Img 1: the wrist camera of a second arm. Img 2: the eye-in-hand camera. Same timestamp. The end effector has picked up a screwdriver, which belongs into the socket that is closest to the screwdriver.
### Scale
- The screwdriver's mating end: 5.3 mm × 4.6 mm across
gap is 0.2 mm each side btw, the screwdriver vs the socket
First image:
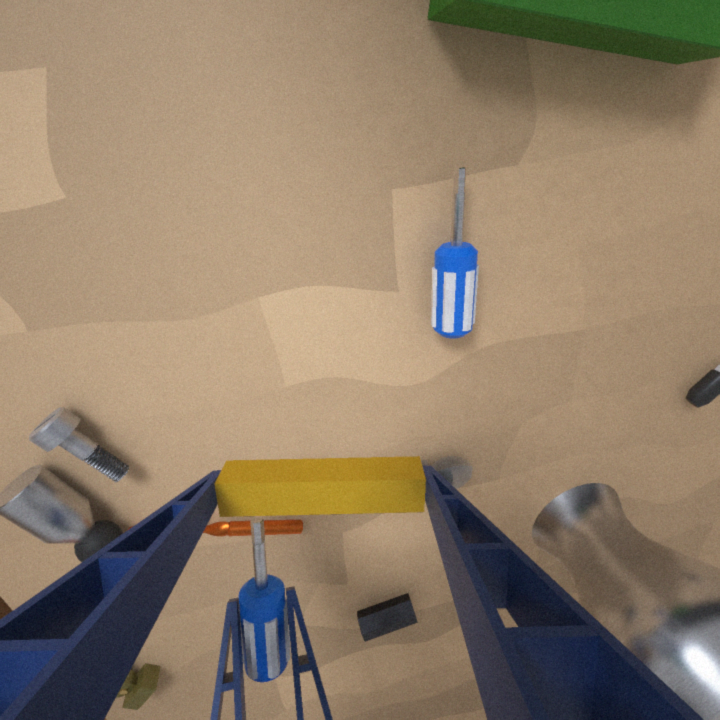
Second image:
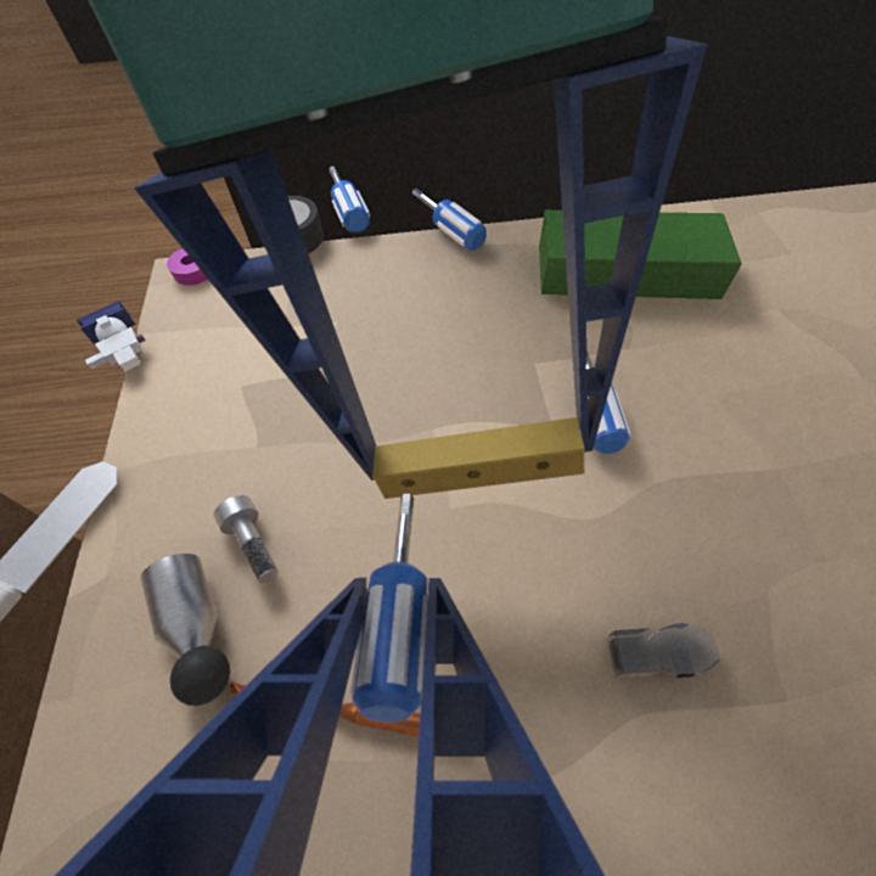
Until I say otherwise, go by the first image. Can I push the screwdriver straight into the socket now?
No. Tilt the screwdriver's rear end 2 degrees right and 5 degrees away from the camera, pivoting on its tip. Roll it 10 degrees counterclockwise, as seen from its rear end. Then slide it straight in.
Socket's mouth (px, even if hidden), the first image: (255, 506)
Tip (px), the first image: (257, 519)
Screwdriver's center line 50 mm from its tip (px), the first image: (263, 619)
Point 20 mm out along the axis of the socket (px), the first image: (260, 545)
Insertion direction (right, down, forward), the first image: [-0.01, -0.94, -0.34]
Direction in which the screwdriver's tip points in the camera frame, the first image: [0.00, -0.97, -0.25]
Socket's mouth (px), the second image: (408, 483)
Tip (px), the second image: (407, 497)
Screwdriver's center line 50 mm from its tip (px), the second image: (394, 622)
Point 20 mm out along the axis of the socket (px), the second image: (406, 528)
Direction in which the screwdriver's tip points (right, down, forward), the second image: [0.04, -0.70, 0.71]
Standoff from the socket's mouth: 6.5 mm
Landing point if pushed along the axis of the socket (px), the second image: (407, 483)
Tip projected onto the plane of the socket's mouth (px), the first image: (255, 506)
